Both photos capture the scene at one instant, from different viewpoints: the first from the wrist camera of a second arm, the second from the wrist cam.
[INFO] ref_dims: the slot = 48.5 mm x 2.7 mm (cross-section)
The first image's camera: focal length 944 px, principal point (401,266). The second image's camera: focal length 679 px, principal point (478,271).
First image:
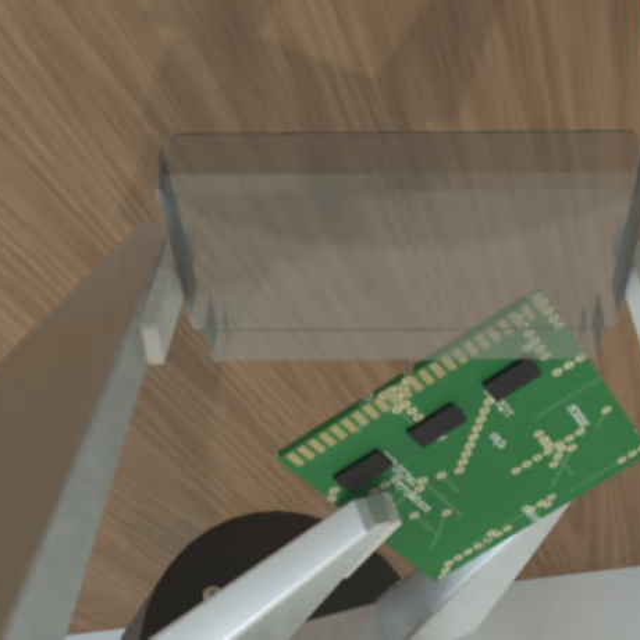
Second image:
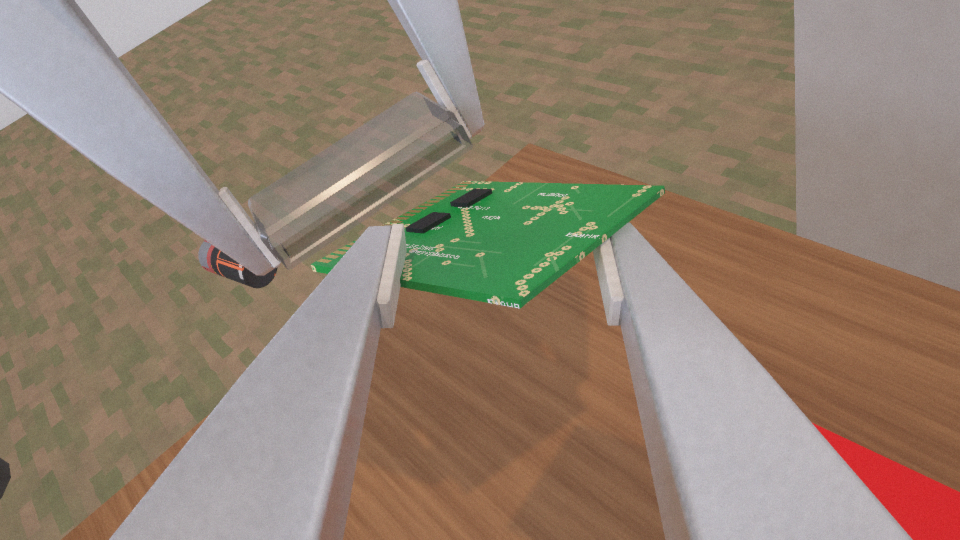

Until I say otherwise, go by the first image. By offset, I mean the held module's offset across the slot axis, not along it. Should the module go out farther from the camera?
No

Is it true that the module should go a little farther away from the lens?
No

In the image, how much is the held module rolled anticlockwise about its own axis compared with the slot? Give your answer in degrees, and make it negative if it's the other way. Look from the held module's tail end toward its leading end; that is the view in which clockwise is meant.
-18

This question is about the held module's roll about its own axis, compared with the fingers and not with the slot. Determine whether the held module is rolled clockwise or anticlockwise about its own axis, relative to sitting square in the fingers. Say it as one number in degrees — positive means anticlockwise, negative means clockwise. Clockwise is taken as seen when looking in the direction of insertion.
17

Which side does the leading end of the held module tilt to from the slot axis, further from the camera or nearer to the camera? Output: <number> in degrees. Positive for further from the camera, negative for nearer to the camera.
-1

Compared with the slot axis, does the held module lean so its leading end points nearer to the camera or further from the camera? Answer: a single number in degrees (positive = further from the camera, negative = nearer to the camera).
-1
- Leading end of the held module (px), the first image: (405,373)
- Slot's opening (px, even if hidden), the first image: (404,340)
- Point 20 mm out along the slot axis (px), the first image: (405,419)
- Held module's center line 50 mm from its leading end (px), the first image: (534,509)
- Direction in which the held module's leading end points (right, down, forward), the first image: [-0.48, -0.57, -0.66]
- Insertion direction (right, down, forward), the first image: [-0.01, -0.67, -0.74]
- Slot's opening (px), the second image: (375,197)
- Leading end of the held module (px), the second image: (395,221)
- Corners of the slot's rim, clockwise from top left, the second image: (284,251), (458,135), (463,145), (290,259)
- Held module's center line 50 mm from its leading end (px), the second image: (587,238)
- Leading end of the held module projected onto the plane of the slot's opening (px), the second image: (381,204)
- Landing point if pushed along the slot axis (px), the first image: (404,326)

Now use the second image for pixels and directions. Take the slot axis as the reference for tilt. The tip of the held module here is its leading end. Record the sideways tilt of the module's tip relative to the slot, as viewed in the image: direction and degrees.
Left, 25°

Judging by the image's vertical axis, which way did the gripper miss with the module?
Down

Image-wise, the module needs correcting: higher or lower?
Higher
